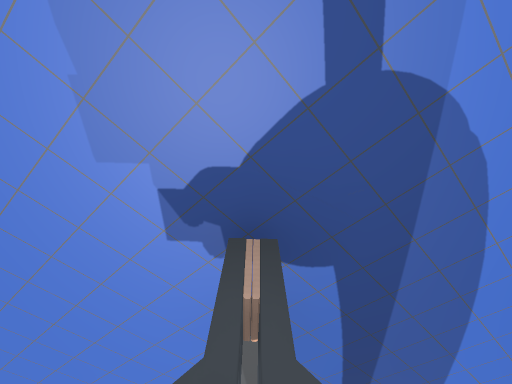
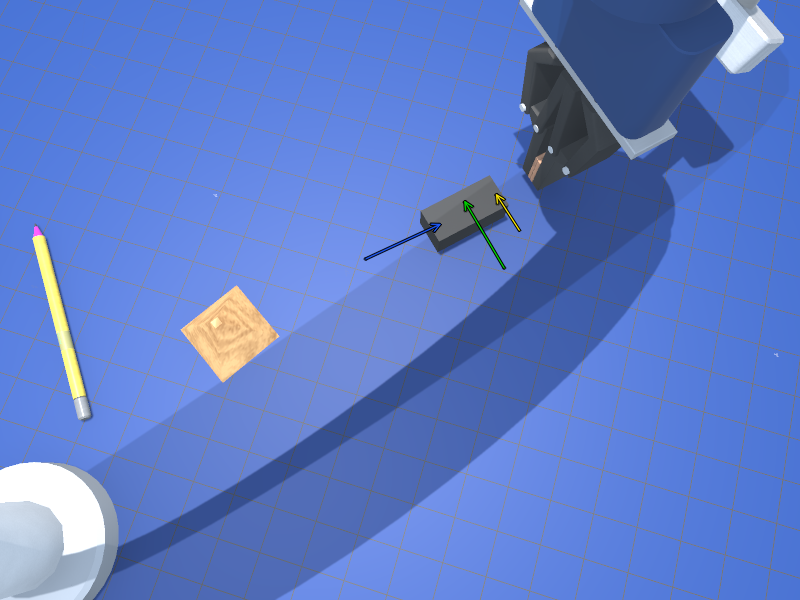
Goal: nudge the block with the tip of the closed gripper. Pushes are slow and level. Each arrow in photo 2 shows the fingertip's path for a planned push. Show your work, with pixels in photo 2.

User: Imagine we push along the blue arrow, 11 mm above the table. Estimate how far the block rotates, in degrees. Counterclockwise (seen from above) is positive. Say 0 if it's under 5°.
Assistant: Center of mass: (463, 214)
Path: (365, 259) to (439, 224)
The line of the push goes through the center of mass.
That leaves almost no lever to turn it.
Answer: 0
